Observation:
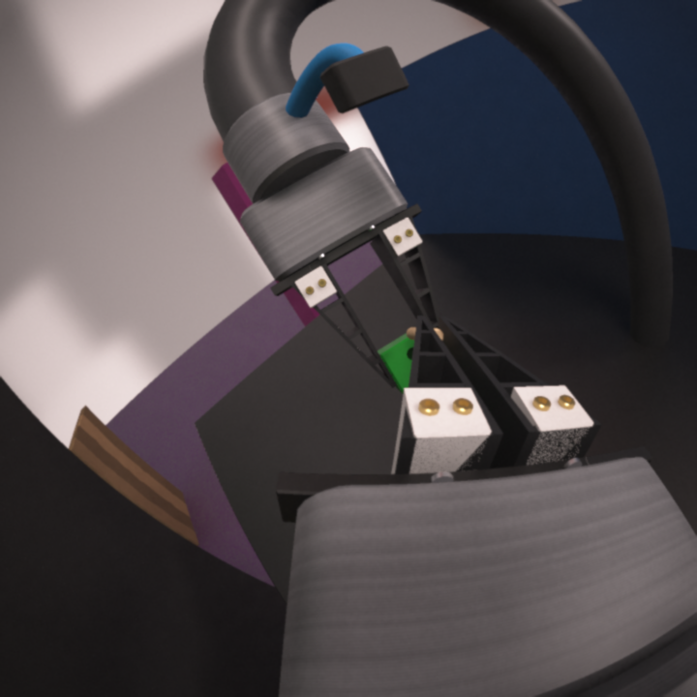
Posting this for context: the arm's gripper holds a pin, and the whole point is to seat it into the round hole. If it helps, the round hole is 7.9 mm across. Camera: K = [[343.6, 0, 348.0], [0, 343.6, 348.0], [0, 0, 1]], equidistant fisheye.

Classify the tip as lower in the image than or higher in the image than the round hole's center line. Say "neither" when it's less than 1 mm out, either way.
Higher

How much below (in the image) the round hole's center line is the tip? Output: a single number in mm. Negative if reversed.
-12.2
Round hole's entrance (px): (413, 353)
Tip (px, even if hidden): (412, 333)
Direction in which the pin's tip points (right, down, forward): [-0.01, -0.07, 1.00]

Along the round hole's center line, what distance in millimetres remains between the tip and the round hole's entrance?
Hard to tell when looking along the axis: about 0 to 22 mm. A side view would settle it.
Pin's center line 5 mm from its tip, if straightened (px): (414, 333)
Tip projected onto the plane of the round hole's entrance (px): (407, 333)
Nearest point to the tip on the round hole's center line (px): (417, 355)
